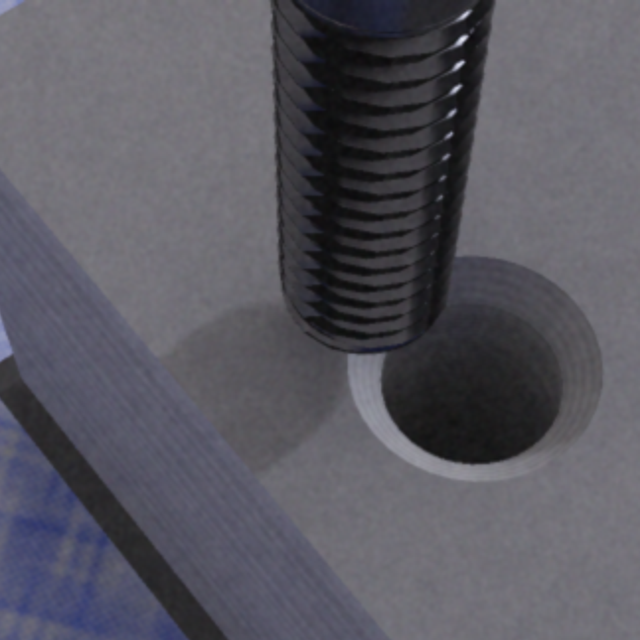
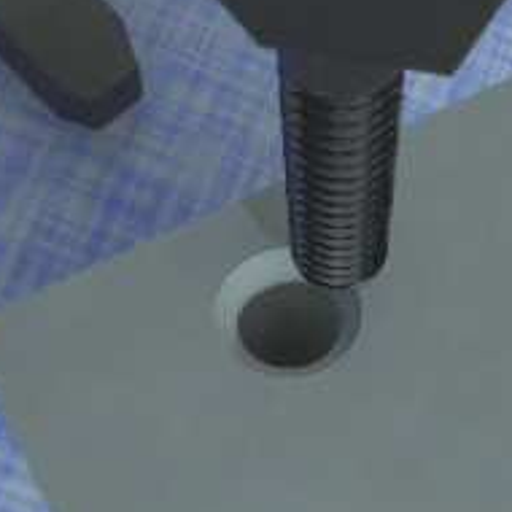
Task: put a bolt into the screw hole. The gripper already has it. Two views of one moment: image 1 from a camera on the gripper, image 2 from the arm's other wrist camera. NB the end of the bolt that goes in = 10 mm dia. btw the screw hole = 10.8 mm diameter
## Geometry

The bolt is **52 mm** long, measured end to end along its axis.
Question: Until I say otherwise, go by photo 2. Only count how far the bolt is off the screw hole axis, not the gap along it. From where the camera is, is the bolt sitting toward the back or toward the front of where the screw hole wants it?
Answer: back

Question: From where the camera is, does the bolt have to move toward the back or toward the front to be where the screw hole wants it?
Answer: front

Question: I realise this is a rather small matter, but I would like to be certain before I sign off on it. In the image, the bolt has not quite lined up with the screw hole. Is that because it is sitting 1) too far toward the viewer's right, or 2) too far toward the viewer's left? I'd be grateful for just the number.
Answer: 1
